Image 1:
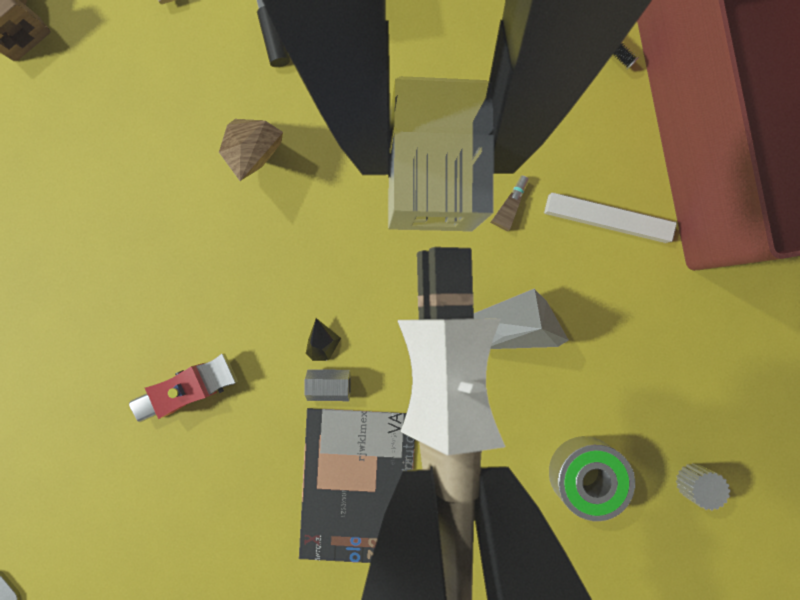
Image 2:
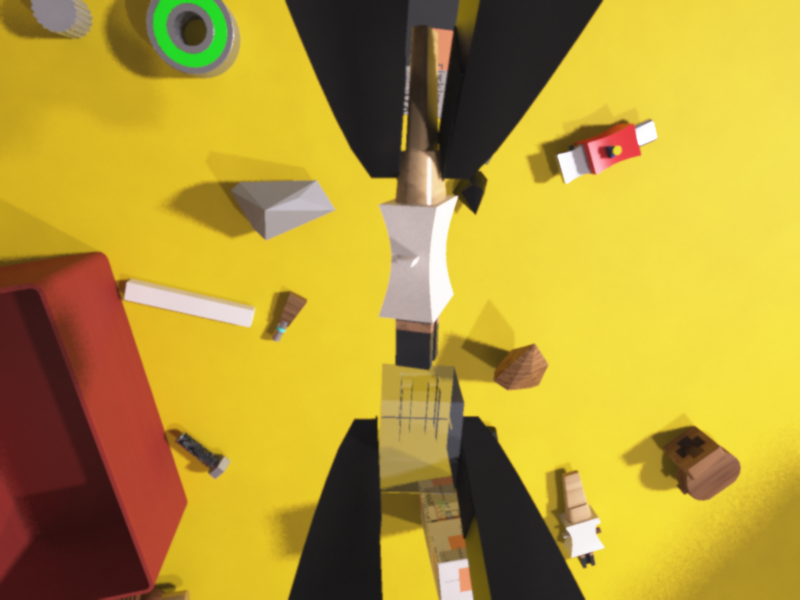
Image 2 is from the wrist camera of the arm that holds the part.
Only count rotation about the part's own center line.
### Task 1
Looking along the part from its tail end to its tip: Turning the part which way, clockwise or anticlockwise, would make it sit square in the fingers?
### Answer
Anticlockwise
